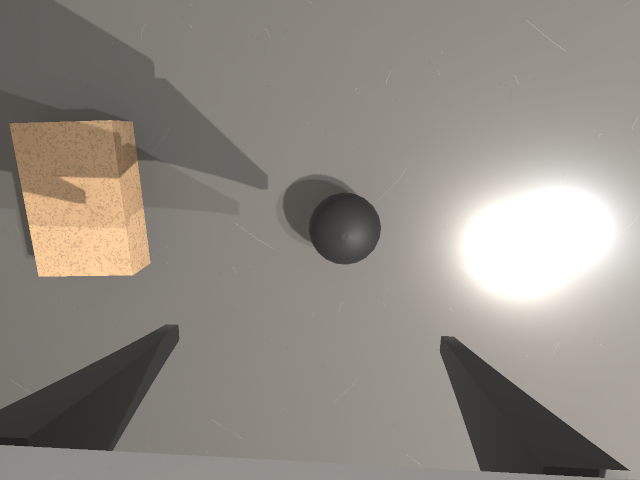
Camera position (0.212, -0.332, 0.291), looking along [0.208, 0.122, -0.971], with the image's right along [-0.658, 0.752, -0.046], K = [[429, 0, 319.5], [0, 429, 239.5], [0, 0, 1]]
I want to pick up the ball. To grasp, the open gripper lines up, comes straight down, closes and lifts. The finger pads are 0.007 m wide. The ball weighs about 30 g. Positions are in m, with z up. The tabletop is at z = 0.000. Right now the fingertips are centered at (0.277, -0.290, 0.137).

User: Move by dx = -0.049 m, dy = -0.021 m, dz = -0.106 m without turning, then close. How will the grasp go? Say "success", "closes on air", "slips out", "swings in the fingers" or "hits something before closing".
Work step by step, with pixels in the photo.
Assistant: Open fingertips: (263, 178) and (434, 183)
Their height above the table: 0.030 m
Way in: clear.
Between the pads: nothing. They close 0.006 m to the side of it.
Answer: closes on air
